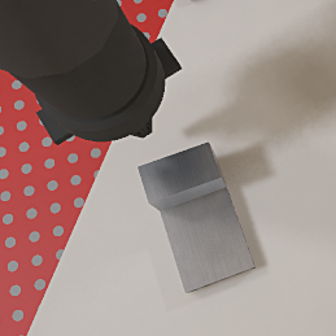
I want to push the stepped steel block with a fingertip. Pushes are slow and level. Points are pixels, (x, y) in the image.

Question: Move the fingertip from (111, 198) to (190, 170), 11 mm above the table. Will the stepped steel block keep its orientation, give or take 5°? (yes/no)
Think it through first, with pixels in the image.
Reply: In the image, it goes mostly right.
The center of mass is at (194, 202).
The push's line passes above the center of mass.
Pushing right, above the center of mass, turns it clockwise.
Answer: no
